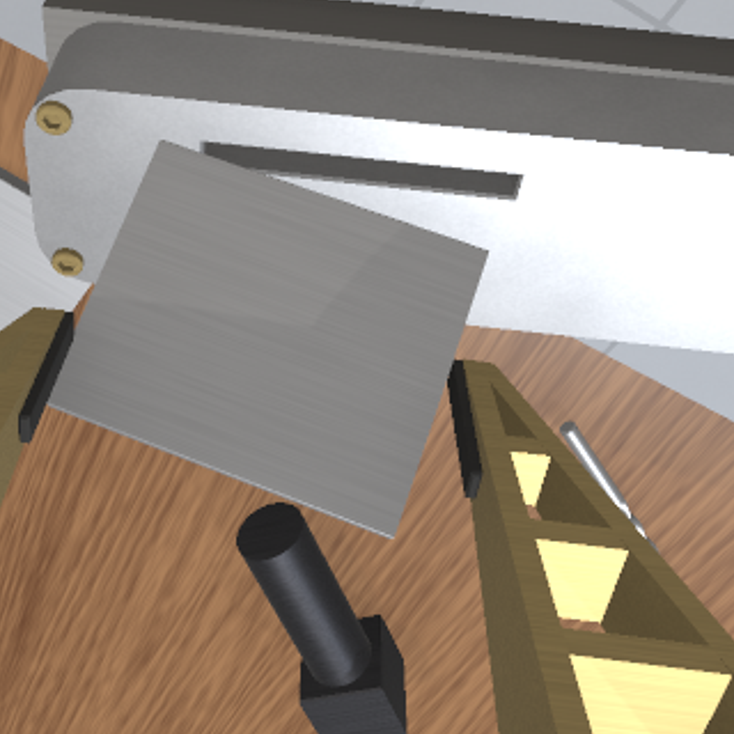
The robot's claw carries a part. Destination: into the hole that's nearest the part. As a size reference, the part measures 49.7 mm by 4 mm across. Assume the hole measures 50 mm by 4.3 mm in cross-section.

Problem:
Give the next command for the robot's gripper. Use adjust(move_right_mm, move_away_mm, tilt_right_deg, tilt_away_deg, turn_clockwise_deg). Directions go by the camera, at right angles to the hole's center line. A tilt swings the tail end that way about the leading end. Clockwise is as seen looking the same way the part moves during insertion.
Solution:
adjust(5.6, 5.9, 17, -30, -1)
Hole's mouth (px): (359, 171)
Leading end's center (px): (320, 198)
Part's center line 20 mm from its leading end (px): (271, 324)
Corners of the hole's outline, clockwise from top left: (203, 143), (520, 176), (513, 198), (202, 165)
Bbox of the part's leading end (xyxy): [160, 138, 489, 259]
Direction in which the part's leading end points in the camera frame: [0.36, -0.89, 0.27]
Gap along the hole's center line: 0.0148 m
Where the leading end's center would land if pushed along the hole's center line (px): (325, 138)
